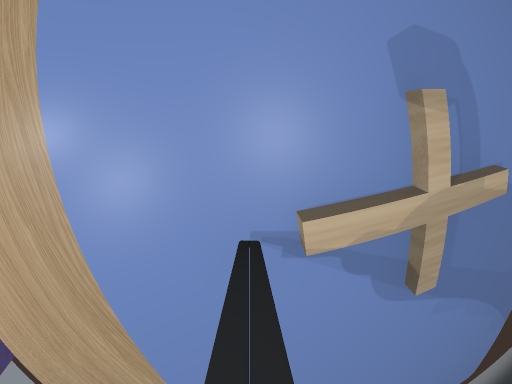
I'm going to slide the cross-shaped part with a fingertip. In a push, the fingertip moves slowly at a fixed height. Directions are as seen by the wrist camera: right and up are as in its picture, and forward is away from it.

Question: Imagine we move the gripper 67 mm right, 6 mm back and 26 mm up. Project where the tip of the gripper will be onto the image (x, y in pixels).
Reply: [385, 188]

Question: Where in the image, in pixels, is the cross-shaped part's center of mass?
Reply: [431, 201]

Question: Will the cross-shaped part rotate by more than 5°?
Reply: Yes

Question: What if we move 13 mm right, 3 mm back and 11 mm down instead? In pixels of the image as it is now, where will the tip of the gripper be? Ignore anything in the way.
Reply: [276, 266]

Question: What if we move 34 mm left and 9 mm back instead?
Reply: [174, 244]

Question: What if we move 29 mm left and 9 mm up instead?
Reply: [190, 223]
